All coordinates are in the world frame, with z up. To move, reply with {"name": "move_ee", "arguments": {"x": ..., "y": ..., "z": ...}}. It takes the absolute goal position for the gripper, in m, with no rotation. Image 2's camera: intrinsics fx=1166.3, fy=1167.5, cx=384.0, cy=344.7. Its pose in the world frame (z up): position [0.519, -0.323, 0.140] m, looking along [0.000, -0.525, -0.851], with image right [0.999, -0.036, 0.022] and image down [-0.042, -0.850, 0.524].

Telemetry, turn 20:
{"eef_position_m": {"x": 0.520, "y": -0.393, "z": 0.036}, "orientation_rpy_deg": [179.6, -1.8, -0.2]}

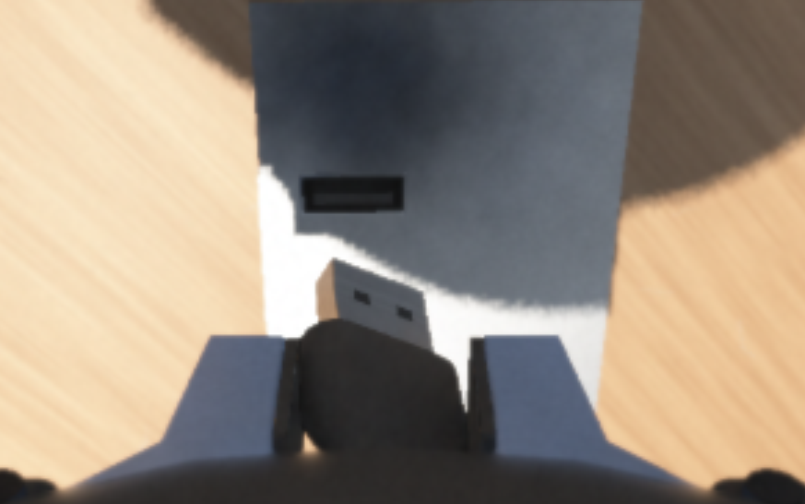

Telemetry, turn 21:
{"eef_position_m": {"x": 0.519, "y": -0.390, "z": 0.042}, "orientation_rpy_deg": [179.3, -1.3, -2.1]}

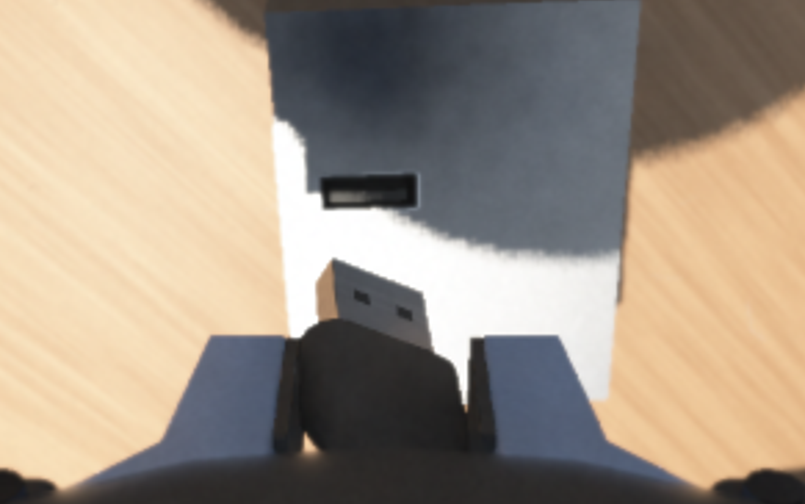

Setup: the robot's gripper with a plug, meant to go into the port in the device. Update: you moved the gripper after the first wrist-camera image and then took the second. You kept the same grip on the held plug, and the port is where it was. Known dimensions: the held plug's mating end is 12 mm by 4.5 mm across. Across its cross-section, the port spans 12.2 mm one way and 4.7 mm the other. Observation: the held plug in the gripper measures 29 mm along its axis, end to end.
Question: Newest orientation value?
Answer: [179.3, -1.3, -2.1]
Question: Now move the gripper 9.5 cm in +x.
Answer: {"name": "move_ee", "arguments": {"x": 0.614, "y": -0.390, "z": 0.042}}
